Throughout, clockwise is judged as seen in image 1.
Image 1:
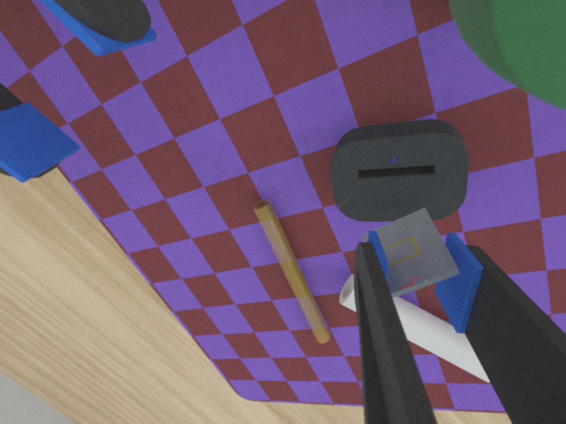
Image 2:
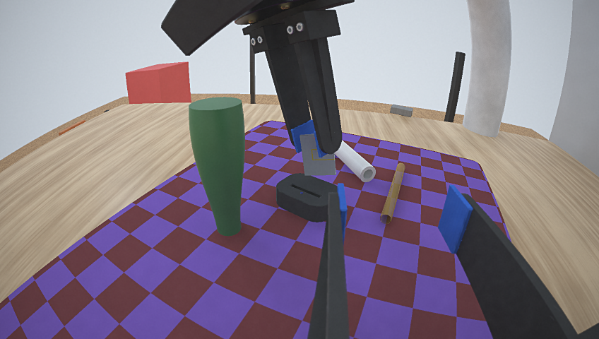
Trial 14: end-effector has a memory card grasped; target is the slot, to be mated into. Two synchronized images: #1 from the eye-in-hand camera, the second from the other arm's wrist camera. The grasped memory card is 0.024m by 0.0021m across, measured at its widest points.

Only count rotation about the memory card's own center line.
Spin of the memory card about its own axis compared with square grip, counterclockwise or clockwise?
Counterclockwise
